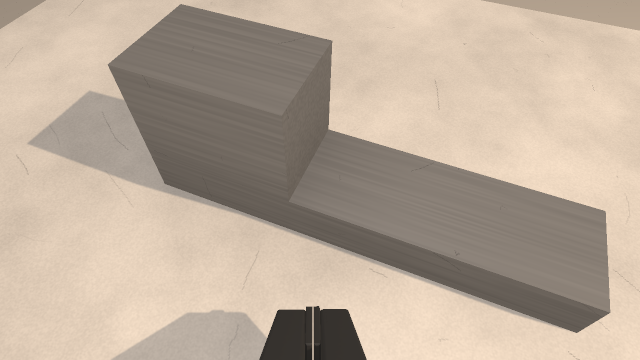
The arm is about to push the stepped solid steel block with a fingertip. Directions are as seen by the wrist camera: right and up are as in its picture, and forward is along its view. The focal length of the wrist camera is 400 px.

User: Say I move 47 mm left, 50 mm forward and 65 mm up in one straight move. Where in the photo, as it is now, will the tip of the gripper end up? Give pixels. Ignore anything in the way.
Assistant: [187, 101]

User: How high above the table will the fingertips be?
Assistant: 23 mm

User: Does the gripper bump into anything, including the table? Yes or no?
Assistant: Yes

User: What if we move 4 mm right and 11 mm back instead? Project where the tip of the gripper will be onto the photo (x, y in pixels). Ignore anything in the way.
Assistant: [330, 344]

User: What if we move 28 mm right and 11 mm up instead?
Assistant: [426, 283]
